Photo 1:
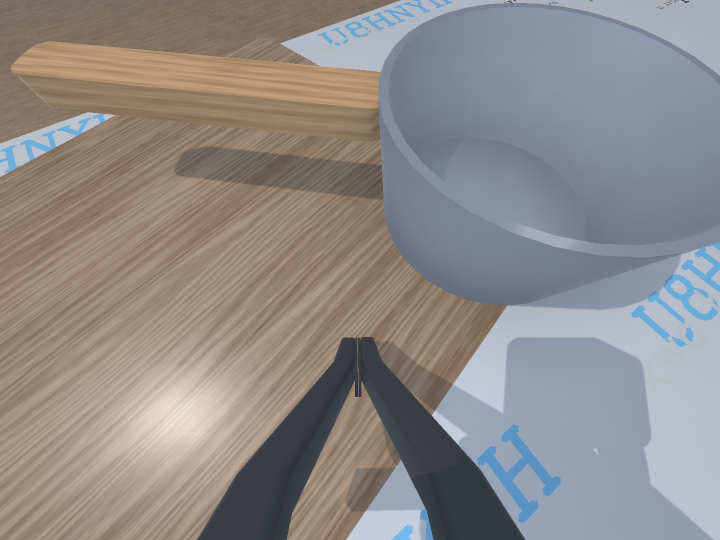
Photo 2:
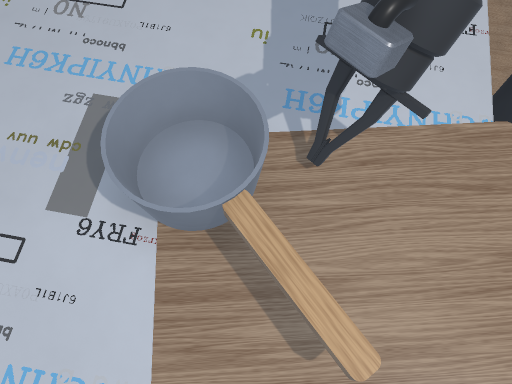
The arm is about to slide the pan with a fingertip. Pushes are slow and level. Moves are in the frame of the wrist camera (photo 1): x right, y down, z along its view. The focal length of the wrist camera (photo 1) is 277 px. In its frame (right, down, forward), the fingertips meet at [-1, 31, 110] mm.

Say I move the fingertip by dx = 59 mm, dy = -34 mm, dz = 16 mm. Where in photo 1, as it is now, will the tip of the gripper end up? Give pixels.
[487, 263]

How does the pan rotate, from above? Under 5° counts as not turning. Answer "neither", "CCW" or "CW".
CCW

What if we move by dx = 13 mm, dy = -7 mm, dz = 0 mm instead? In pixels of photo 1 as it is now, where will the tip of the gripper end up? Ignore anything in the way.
[391, 331]

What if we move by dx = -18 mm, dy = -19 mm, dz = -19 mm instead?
[303, 306]

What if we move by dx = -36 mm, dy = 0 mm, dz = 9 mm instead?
[273, 342]

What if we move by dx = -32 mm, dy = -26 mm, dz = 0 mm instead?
[277, 283]
